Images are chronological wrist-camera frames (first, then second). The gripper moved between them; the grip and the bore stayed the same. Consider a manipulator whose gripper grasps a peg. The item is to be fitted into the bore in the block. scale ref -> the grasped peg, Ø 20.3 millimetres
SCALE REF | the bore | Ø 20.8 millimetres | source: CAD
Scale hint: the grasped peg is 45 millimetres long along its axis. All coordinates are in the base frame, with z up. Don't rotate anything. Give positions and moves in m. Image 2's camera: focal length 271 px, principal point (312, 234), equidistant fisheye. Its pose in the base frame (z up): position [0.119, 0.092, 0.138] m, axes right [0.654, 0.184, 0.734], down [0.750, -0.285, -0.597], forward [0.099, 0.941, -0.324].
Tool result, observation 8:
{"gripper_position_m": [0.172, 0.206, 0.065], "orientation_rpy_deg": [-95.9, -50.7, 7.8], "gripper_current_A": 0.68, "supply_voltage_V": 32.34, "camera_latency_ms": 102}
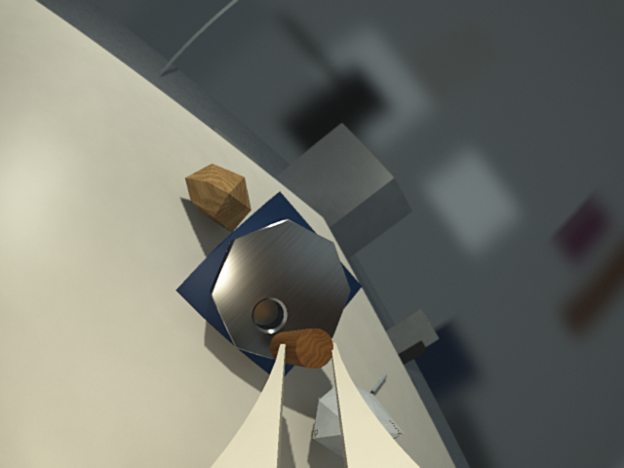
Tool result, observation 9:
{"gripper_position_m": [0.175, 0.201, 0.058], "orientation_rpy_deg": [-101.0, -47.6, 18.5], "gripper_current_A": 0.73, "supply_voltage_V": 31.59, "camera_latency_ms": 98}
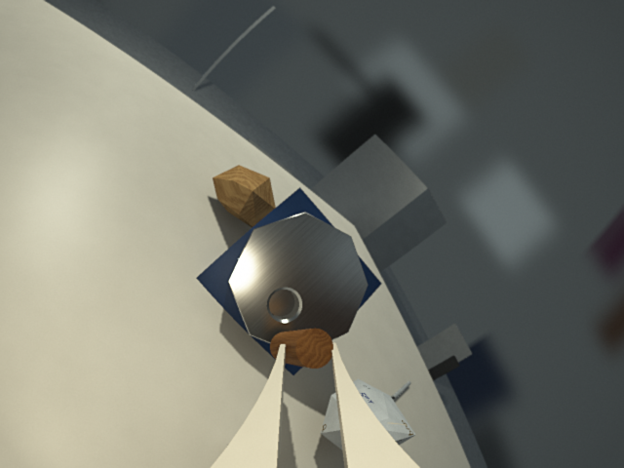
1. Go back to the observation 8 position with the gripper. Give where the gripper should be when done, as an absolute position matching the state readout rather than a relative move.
[0.172, 0.206, 0.065]
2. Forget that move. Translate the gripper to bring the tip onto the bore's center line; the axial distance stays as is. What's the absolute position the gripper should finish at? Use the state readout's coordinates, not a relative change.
[0.157, 0.213, 0.074]
